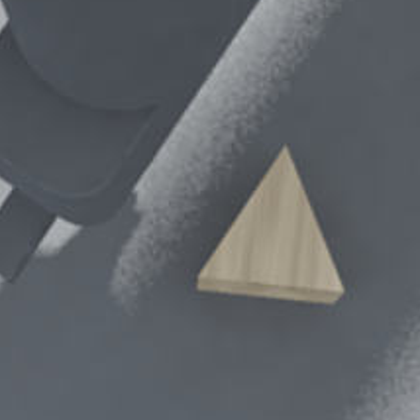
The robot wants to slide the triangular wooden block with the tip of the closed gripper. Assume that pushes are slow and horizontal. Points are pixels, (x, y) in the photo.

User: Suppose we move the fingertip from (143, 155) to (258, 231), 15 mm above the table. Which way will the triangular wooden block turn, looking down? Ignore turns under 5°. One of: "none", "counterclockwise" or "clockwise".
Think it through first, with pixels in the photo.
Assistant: In the photo, it goes mostly right.
The center of mass is at (272, 246).
The push's line passes through the center of mass.
Pushing right, through the center of mass, slides it with almost no turn.
Answer: none
